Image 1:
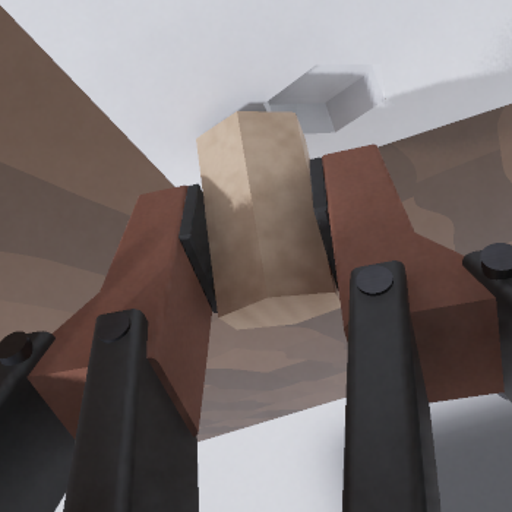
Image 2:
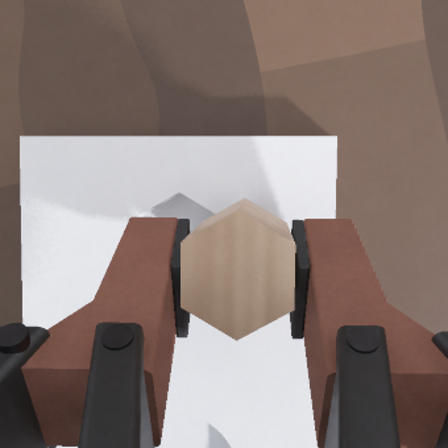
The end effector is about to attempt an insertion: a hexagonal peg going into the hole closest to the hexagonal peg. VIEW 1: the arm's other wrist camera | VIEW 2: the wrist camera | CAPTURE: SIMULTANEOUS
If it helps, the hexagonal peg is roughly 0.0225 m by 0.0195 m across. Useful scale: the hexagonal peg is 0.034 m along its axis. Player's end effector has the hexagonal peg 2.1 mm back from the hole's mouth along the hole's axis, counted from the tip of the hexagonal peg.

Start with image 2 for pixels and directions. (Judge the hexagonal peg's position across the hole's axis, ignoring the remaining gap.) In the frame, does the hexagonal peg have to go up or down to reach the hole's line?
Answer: It has to go down in the frame.

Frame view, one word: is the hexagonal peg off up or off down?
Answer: up

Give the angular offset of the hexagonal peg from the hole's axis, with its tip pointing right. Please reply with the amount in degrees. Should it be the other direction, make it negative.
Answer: -4

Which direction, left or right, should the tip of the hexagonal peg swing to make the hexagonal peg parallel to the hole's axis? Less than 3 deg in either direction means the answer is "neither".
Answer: Right
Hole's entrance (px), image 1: (326, 101)
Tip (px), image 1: (252, 139)
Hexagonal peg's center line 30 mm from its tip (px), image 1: (278, 288)
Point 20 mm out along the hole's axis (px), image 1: (358, 193)
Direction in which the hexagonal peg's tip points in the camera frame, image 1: [-0.15, -0.87, 0.47]
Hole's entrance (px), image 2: (179, 246)
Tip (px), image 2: (244, 246)
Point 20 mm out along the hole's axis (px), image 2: (156, 260)
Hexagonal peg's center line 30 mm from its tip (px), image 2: (238, 271)
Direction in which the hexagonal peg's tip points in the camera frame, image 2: [0.06, -0.07, 1.00]
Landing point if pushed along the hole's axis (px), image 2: (245, 244)
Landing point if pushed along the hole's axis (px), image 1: (250, 130)
